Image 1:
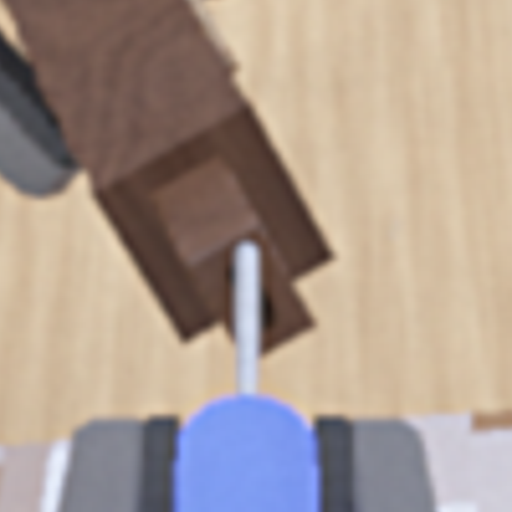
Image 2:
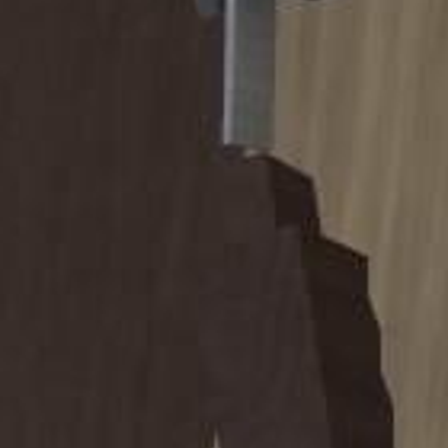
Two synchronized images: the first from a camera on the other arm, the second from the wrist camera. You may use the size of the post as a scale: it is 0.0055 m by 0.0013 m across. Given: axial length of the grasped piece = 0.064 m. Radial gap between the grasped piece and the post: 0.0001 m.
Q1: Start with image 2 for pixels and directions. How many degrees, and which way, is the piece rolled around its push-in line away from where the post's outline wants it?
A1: 25° clockwise.

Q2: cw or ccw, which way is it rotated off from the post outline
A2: cw

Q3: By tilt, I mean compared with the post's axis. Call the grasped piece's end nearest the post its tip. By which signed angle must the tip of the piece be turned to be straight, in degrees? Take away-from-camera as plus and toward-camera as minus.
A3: -13°

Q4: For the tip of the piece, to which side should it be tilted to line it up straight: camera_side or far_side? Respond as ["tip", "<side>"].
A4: ["tip", "camera_side"]

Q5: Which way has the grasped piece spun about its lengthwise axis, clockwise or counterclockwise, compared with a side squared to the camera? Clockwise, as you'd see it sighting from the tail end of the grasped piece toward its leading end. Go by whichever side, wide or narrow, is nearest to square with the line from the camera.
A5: Counterclockwise

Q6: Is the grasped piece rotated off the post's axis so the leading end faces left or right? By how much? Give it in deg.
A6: 10° left

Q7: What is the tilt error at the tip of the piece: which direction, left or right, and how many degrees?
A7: Left, 10°

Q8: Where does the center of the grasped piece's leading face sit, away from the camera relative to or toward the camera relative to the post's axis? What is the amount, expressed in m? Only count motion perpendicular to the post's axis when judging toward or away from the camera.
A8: 0.0017 m away

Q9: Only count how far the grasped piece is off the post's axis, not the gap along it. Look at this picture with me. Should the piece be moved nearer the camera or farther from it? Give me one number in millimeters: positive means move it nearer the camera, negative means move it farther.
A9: +1.7 mm
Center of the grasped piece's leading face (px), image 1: (253, 296)
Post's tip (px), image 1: (246, 281)
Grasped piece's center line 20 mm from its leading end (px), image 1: (173, 146)
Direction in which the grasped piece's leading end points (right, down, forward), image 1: [0.27, 0.57, -0.78]
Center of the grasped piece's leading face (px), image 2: (265, 172)
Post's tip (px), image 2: (248, 147)
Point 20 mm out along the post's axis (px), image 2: (243, 360)
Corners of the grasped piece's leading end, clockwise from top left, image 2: (215, 167), (264, 149), (314, 176), (267, 193)
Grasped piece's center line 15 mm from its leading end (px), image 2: (289, 321)
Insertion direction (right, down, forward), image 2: [0.03, -1.00, -0.03]
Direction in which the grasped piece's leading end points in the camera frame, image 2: [-0.15, -0.97, 0.18]
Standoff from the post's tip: 0.0020 m
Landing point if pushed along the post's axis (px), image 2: (266, 151)
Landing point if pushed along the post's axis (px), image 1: (253, 314)

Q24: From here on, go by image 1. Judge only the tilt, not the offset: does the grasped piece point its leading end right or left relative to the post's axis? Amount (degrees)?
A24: 16° right

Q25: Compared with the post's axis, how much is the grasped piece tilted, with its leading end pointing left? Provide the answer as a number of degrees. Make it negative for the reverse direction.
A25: -16
